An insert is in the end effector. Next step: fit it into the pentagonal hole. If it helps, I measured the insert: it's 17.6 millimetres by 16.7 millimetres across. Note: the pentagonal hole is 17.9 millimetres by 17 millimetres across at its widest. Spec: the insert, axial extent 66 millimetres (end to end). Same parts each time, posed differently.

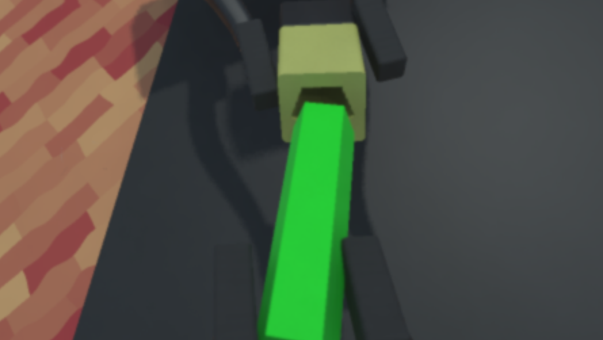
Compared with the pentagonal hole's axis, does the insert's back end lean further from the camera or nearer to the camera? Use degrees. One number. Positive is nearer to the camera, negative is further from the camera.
-4
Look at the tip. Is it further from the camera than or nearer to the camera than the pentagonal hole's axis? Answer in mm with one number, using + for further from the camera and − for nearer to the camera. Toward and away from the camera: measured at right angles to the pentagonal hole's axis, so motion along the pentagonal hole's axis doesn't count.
2
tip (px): (323, 123)
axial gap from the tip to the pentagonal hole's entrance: 4 mm

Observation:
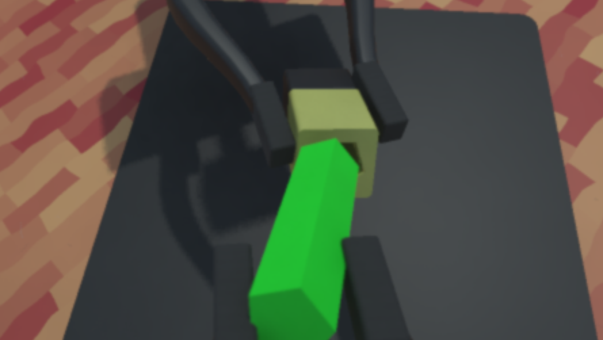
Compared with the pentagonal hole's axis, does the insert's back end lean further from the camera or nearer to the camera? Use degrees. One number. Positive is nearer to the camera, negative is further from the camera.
12
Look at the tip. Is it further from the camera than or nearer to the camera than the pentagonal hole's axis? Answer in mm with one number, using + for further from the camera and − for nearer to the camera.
-6
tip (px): (327, 164)
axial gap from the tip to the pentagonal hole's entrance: 7 mm

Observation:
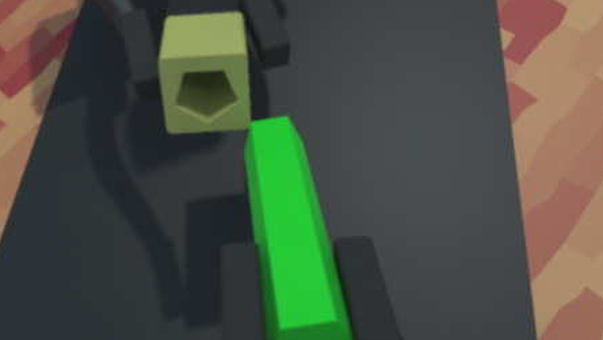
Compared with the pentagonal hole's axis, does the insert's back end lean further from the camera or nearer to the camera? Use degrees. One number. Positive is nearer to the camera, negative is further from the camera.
1
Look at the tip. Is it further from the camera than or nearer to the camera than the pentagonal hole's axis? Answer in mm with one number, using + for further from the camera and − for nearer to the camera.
17
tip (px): (272, 139)
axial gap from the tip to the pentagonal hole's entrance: 0 mm

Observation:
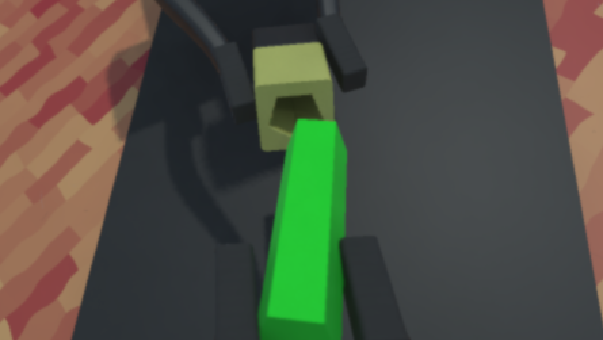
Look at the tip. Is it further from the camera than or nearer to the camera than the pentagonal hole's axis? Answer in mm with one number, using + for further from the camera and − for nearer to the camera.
-2
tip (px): (316, 141)
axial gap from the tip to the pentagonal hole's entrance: 18 mm

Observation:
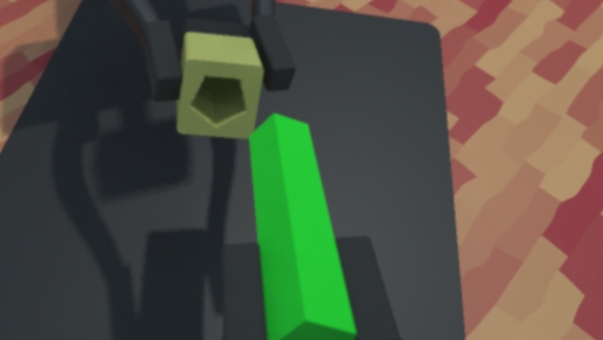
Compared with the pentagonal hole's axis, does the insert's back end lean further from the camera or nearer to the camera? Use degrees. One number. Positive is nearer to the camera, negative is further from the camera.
-8
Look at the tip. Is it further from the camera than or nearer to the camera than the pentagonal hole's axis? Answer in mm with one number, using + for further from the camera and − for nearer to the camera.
9
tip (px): (280, 137)
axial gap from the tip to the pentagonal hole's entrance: 16 mm

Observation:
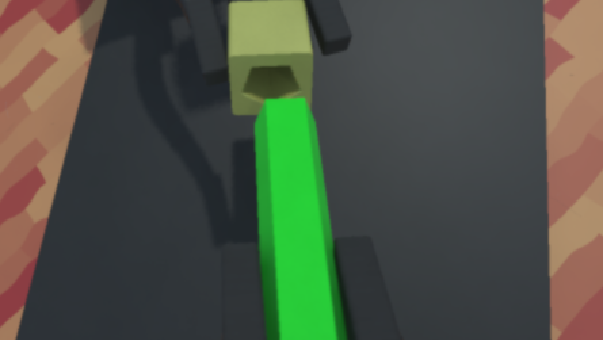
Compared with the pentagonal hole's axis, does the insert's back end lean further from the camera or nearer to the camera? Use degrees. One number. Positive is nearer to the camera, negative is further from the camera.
0
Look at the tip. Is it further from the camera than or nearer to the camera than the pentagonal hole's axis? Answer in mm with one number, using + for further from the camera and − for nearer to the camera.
1
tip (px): (284, 116)
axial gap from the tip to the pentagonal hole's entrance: 12 mm
